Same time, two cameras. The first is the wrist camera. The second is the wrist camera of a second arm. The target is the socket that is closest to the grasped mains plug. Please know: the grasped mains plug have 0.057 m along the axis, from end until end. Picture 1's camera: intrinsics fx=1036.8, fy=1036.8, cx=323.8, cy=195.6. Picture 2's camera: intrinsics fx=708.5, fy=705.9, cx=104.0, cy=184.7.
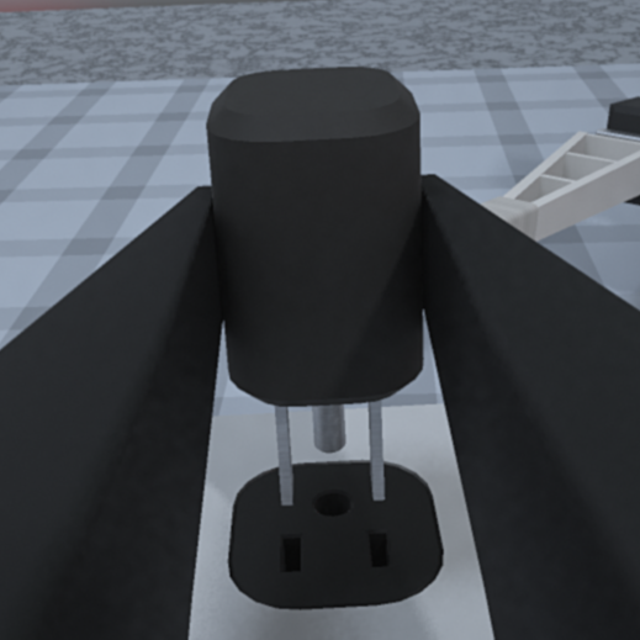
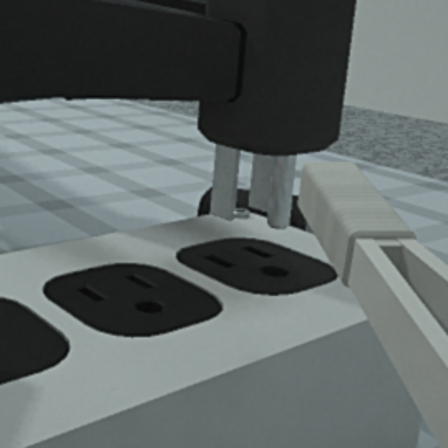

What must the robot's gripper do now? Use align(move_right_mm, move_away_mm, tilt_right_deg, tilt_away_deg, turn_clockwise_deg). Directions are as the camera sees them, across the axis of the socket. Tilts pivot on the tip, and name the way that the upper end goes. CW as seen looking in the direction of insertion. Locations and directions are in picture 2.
align(0.3, -0.2, 0, 0, 0)
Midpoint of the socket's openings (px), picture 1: (334, 527)
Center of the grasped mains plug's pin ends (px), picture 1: (331, 469)
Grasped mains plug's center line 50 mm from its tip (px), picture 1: (314, 141)
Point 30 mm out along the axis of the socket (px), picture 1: (324, 349)
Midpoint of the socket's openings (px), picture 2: (254, 263)
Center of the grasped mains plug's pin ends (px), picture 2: (257, 219)
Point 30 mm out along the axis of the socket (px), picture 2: (267, 136)
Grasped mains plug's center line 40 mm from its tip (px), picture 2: (275, 42)
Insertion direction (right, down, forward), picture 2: [-0.04, 0.97, 0.26]
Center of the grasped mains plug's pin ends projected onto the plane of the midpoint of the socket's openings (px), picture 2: (253, 262)
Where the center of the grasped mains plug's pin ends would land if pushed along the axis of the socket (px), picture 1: (334, 528)
